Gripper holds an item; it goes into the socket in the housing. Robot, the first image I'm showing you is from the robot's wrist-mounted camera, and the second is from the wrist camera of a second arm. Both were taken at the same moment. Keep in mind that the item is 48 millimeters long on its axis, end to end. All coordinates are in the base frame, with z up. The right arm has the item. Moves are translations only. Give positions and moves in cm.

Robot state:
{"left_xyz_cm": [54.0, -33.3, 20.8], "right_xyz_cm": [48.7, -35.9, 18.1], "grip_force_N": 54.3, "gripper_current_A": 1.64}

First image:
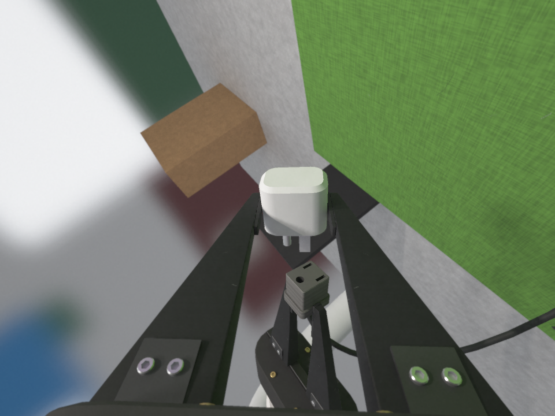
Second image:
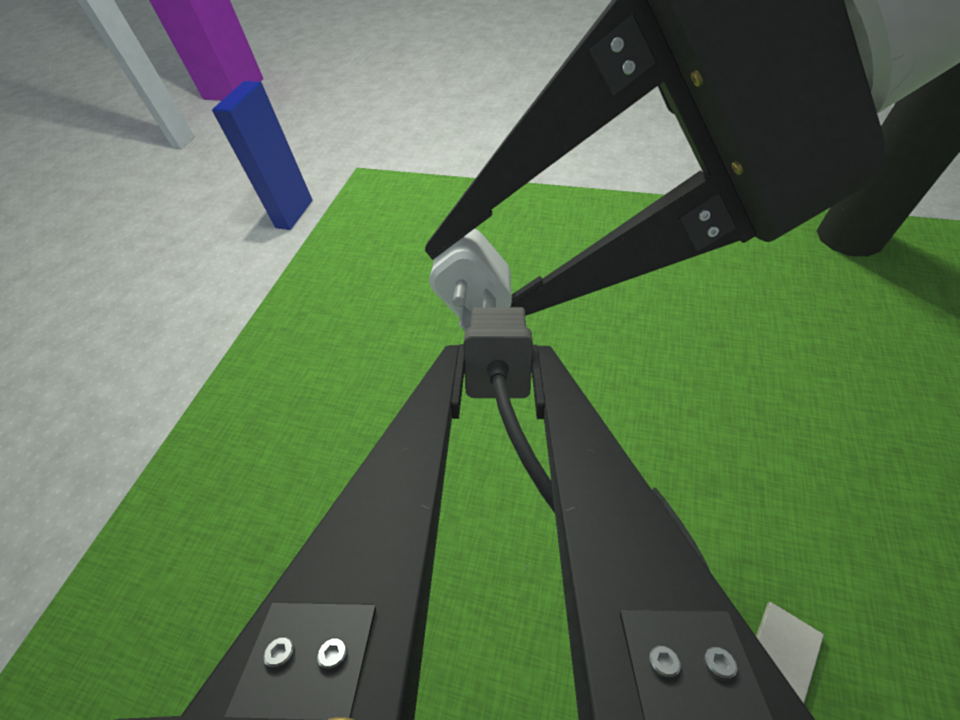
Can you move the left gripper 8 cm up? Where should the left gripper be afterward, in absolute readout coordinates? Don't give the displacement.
[54.0, -33.3, 28.8]
